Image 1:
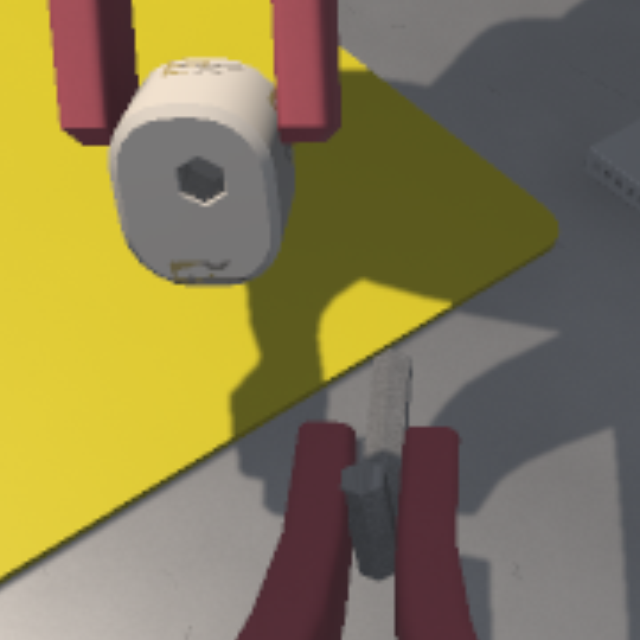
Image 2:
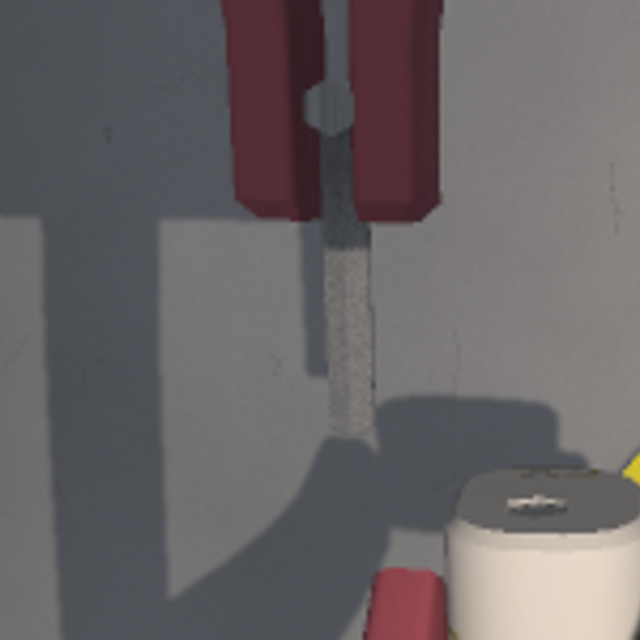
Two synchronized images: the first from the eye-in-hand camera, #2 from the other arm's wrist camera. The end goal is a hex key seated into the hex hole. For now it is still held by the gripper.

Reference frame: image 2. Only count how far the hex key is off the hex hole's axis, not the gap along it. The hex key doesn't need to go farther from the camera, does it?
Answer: No, it doesn't.
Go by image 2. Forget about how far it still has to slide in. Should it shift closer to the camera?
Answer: Yes
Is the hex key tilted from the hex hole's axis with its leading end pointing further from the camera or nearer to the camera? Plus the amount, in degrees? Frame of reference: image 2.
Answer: 7° nearer
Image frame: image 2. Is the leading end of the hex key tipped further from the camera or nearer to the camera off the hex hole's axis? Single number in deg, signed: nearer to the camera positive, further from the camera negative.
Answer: 7
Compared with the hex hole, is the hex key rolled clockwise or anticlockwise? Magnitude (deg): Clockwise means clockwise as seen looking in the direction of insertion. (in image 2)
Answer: 4° anticlockwise
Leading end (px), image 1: (393, 363)
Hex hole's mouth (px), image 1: (201, 181)
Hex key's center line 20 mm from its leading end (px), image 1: (384, 468)
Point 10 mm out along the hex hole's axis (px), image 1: (186, 219)
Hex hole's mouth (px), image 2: (536, 507)
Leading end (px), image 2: (353, 430)
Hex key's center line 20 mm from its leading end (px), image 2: (347, 244)
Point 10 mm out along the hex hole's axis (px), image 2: (535, 405)
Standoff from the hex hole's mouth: 0.4 mm
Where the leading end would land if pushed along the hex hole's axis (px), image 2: (353, 433)
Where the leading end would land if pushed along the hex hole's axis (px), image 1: (393, 361)
